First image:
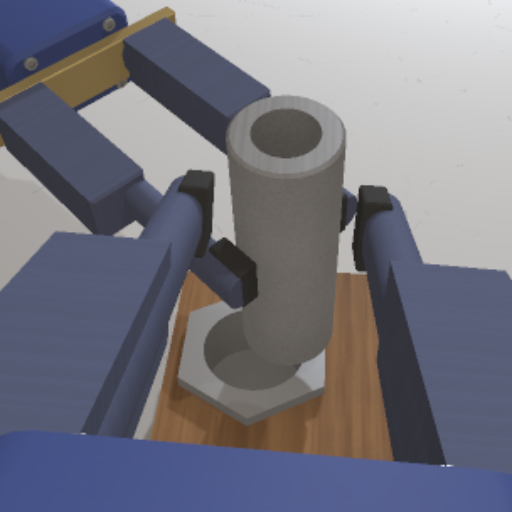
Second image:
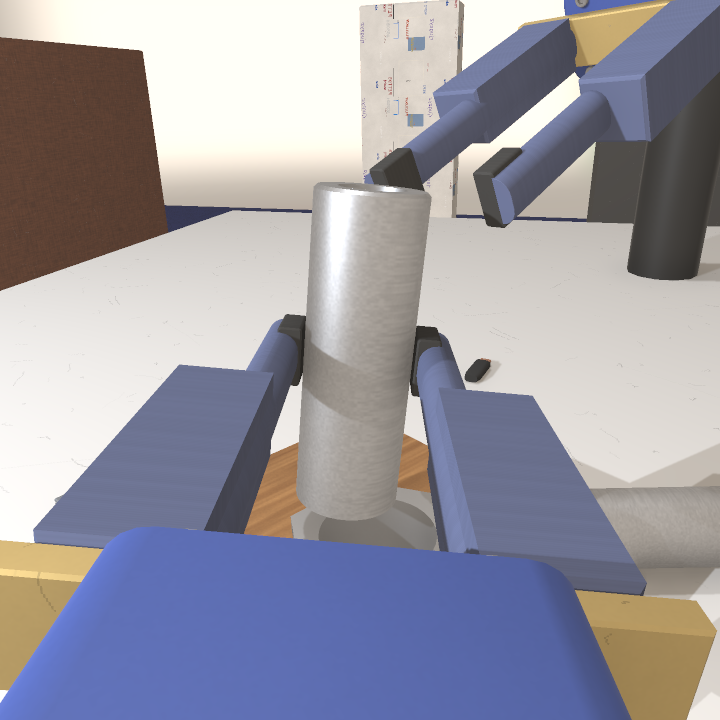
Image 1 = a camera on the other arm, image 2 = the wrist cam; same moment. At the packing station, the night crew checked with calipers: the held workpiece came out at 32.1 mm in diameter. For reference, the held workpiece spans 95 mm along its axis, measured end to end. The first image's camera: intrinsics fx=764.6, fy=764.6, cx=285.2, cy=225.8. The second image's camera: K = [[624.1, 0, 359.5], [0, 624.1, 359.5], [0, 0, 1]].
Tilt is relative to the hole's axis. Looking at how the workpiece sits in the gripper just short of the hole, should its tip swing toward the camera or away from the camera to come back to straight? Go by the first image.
Its tip should swing 7° toward the camera.

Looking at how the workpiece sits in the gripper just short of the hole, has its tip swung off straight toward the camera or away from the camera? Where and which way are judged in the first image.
Its tip has swung 7° away from the camera.

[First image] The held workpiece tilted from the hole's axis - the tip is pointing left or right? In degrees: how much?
2° right

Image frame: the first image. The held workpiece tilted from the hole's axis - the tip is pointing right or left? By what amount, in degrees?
2° right

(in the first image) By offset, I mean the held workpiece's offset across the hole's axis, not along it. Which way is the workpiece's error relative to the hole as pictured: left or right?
Right

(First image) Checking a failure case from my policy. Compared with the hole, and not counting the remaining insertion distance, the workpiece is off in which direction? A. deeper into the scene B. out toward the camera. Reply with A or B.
A

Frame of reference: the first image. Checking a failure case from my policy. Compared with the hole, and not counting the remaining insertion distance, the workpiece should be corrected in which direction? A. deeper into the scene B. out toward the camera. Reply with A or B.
B
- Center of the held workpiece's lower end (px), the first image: (288, 326)
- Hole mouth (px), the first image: (254, 347)
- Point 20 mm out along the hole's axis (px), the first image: (254, 312)
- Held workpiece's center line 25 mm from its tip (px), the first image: (287, 285)
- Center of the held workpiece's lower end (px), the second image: (346, 491)
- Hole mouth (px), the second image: (377, 533)
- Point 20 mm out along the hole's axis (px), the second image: (376, 479)
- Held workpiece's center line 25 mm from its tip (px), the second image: (352, 420)
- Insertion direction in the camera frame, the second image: [0.02, 0.92, 0.39]
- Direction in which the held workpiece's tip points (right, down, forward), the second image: [-0.08, 0.94, 0.33]
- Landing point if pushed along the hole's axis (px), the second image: (347, 518)
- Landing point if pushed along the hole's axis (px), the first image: (287, 344)

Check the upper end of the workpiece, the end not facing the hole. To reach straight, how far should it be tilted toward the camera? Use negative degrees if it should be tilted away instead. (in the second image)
3°

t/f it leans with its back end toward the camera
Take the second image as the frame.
false
